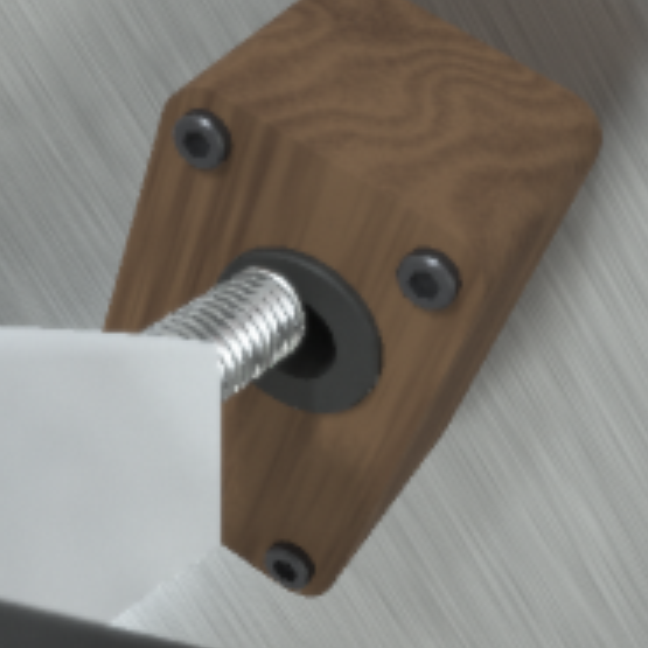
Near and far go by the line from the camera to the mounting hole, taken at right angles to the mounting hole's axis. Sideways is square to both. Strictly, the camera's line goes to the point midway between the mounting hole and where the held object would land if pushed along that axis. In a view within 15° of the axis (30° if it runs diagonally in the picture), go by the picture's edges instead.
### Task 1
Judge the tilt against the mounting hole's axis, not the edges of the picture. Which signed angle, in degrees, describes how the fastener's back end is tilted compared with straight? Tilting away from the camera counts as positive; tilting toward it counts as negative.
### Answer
-5°

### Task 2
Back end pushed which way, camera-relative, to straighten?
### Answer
Away from the camera.

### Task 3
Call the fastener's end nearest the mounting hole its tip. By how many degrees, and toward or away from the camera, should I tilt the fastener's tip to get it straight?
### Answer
5 degrees, toward the camera.

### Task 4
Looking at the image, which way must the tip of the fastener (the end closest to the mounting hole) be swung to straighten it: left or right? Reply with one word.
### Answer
left

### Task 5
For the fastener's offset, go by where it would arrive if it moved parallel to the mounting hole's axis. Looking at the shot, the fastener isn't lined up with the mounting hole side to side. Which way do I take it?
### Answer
Right

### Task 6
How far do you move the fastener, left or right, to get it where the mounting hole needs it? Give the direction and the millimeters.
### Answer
4 mm right

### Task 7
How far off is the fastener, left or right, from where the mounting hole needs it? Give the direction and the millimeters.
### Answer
4 mm left

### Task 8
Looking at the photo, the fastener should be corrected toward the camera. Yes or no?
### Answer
No
